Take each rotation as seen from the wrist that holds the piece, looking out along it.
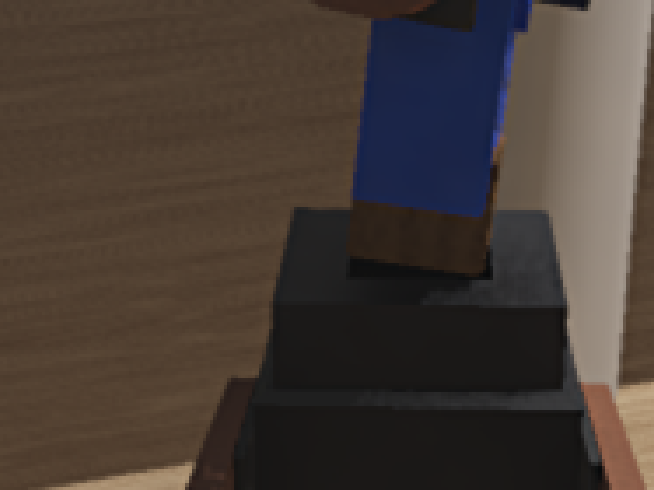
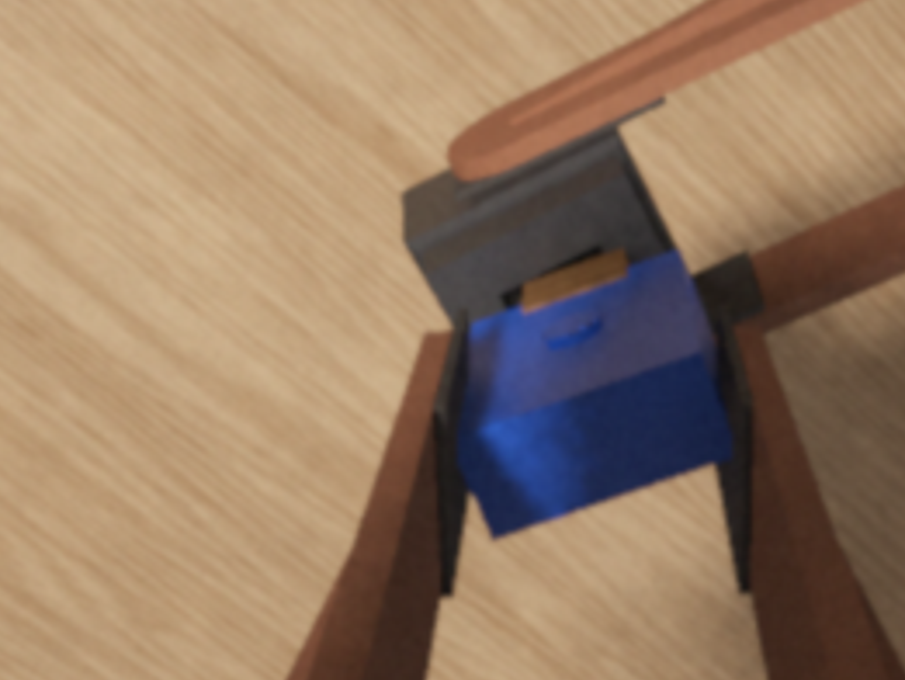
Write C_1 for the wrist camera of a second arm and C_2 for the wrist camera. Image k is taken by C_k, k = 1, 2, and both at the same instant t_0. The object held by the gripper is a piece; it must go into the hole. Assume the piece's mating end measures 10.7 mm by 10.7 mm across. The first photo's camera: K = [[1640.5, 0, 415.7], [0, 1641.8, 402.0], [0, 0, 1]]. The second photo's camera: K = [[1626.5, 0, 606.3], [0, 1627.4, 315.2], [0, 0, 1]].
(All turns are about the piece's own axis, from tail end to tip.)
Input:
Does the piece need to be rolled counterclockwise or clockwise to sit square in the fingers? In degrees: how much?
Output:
clockwise, 20°
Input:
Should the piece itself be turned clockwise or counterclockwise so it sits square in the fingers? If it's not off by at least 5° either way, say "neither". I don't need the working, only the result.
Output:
clockwise
